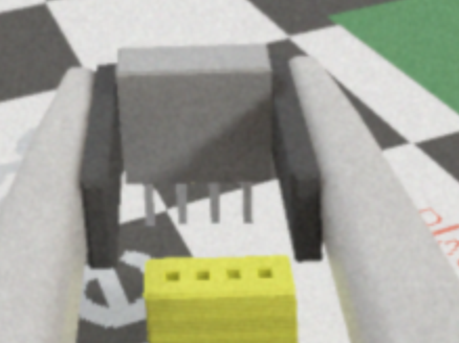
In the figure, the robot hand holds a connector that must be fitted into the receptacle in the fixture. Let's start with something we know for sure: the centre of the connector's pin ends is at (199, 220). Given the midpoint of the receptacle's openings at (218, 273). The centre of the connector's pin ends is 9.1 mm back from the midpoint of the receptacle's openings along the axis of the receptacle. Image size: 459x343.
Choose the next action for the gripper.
Tilt the connector's top 9 deg away from the viewer, pivoting on its tip. Shift the connector 1.7 mm to the right and 2.7 mm away from the viewer. Then push it straight in.
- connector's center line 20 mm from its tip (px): (192, 70)
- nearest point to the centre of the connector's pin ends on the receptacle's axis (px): (213, 204)
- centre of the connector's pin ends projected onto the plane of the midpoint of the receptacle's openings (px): (204, 291)
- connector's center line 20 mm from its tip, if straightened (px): (186, 53)
